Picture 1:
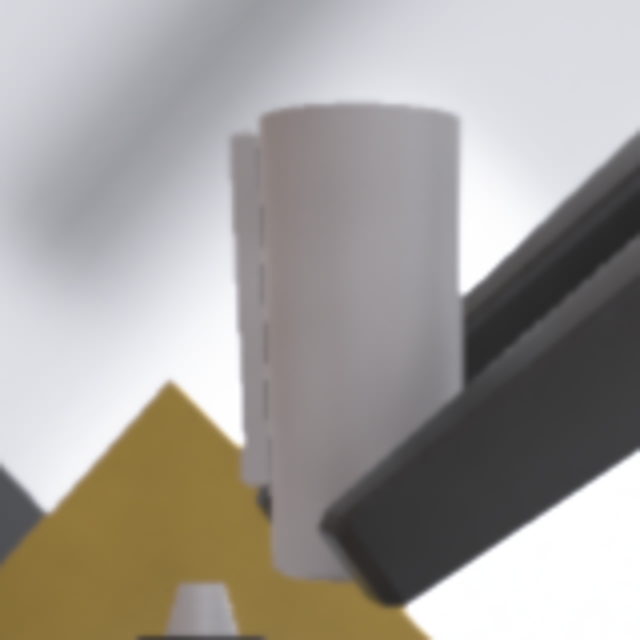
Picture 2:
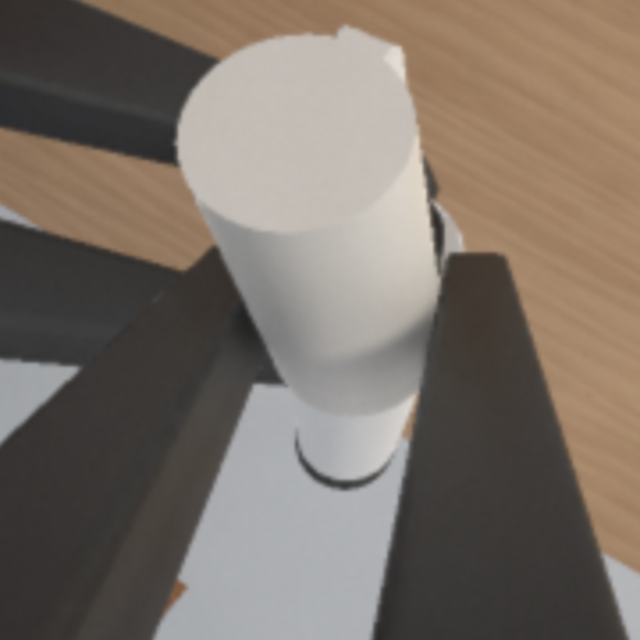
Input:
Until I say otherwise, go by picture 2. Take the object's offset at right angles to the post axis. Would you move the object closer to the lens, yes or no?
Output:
No
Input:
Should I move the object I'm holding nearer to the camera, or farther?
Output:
I should move it farther.
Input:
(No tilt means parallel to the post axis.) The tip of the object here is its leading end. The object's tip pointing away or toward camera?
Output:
toward
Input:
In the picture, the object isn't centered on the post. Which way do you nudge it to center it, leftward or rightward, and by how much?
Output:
Rightward, 1.2 mm
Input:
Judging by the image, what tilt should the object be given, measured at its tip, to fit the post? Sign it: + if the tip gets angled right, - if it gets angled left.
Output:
-11°
